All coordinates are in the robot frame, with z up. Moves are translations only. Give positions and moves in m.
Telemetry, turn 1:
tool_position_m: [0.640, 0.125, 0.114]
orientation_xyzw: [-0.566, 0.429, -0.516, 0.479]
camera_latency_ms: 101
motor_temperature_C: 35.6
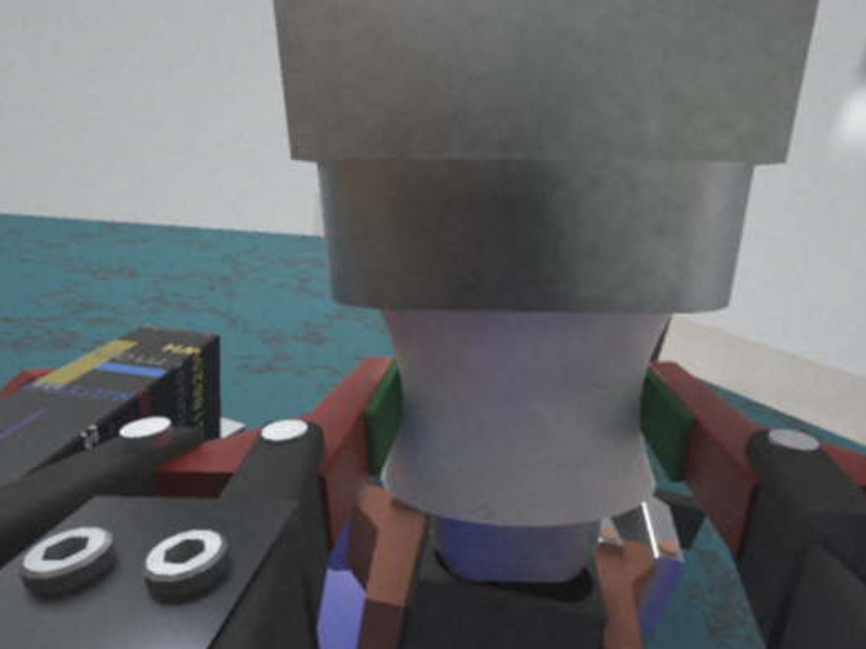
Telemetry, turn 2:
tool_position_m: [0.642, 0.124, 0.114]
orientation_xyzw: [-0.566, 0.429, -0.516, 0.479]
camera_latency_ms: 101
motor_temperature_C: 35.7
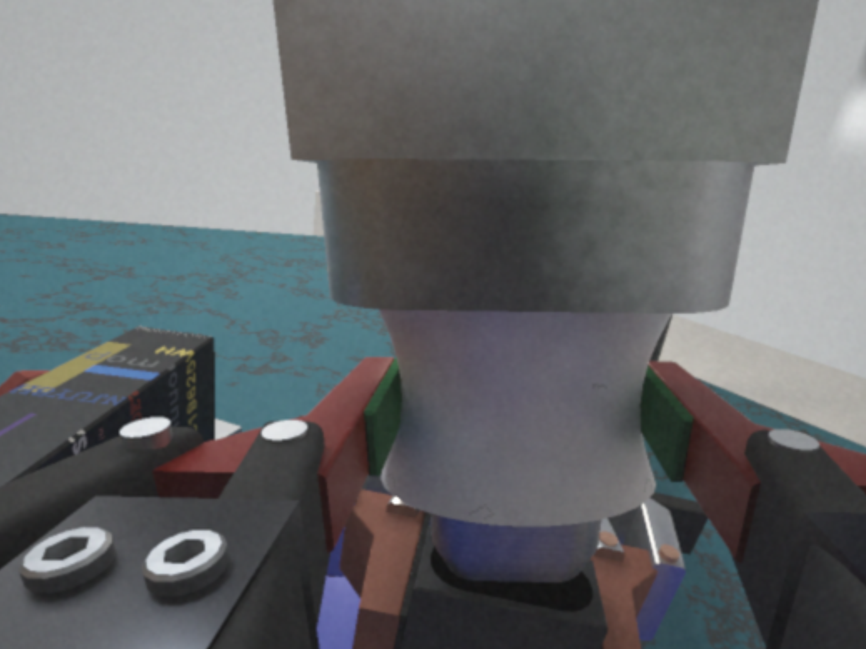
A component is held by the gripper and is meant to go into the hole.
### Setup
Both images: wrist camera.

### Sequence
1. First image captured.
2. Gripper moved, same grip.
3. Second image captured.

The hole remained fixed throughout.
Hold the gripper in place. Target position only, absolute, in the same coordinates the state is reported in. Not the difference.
[0.642, 0.124, 0.114]
